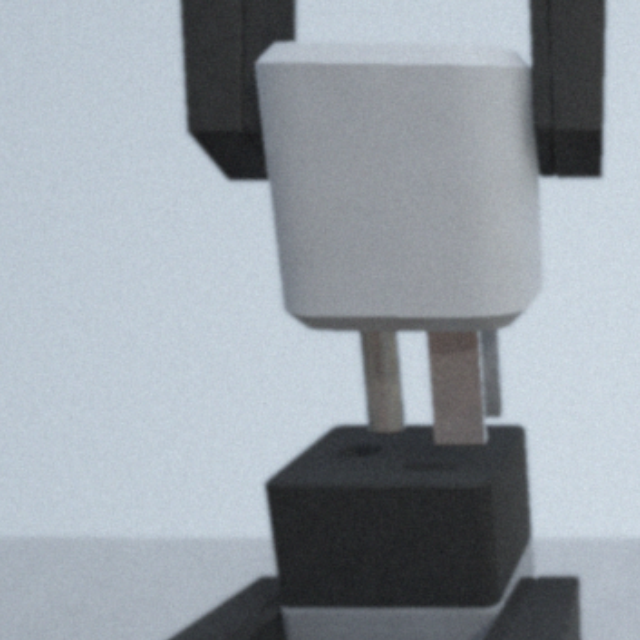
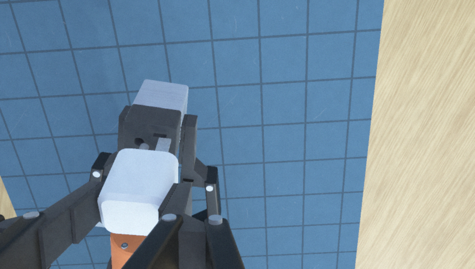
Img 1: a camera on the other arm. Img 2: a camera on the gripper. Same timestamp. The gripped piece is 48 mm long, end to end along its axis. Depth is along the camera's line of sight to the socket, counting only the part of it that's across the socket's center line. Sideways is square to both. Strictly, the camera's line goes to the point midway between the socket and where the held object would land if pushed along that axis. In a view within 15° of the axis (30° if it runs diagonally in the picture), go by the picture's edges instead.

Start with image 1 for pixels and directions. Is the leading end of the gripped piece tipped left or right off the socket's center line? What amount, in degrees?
Left, 0.6°
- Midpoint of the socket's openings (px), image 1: [404, 451]
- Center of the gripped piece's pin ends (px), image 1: [432, 430]
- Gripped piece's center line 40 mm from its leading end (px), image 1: [407, 118]
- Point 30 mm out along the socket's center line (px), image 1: [382, 224]
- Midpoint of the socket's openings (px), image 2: [149, 143]
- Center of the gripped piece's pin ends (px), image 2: [155, 147]
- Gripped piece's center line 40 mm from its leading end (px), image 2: [137, 204]
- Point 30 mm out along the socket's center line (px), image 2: [135, 183]
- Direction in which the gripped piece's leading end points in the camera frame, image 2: [0.01, -0.61, 0.79]
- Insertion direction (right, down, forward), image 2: [0.02, -0.61, 0.79]
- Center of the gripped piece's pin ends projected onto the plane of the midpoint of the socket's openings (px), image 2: [156, 143]
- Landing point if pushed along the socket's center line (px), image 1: [433, 450]
